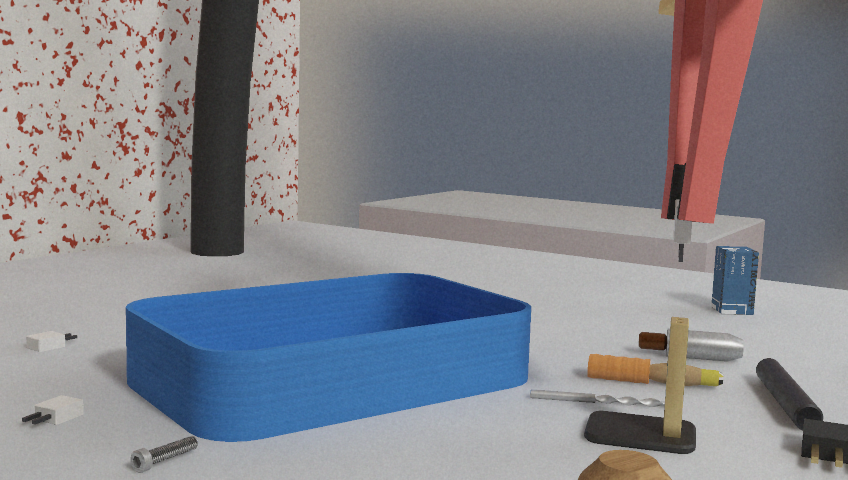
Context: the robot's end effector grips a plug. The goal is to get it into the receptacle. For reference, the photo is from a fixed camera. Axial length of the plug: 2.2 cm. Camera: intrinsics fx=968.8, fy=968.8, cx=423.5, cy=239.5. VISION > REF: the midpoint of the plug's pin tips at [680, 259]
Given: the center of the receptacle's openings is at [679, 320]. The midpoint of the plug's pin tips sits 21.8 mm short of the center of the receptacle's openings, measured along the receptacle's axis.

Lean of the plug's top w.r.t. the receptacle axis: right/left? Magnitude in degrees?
0°

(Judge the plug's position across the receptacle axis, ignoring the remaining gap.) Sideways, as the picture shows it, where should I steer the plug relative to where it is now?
Further right

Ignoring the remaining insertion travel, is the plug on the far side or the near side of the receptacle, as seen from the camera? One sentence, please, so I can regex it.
It is on the far side.

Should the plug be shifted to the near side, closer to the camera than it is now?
Yes

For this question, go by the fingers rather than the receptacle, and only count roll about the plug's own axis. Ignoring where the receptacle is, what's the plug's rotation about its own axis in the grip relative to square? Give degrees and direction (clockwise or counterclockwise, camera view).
14° clockwise

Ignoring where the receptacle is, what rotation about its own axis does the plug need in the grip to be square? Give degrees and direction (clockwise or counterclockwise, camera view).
14° counterclockwise

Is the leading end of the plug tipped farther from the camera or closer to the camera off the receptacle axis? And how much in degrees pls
9° farther

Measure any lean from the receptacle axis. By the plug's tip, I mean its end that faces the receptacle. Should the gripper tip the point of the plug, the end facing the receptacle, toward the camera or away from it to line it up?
Toward the camera
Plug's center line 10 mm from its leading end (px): [682, 234]
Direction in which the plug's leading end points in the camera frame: [0.01, 0.95, 0.30]
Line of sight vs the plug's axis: 72°
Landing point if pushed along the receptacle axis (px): [676, 314]
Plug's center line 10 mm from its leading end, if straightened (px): [682, 233]
